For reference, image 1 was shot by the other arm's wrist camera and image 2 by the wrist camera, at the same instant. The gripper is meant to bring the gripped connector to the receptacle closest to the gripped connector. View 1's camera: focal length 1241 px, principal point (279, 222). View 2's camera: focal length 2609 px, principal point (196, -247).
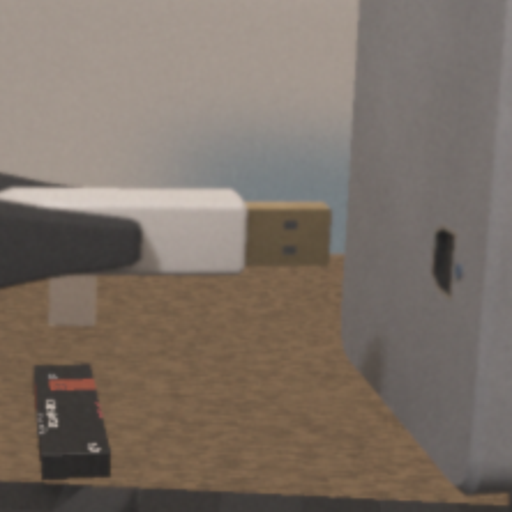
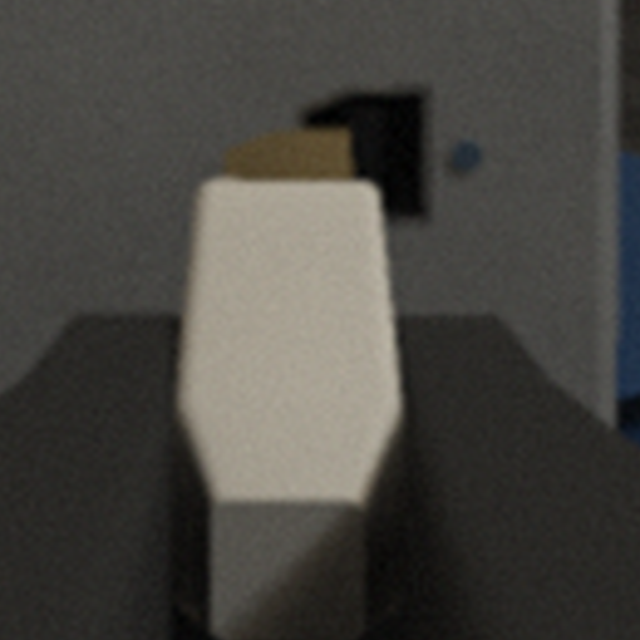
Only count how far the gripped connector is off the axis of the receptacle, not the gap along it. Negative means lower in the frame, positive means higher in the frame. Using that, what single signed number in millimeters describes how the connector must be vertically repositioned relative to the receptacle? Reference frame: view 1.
-4 mm
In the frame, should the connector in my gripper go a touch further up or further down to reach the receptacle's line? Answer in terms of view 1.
down
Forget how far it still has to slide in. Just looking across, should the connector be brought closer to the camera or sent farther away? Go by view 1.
closer
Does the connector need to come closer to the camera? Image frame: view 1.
Yes.
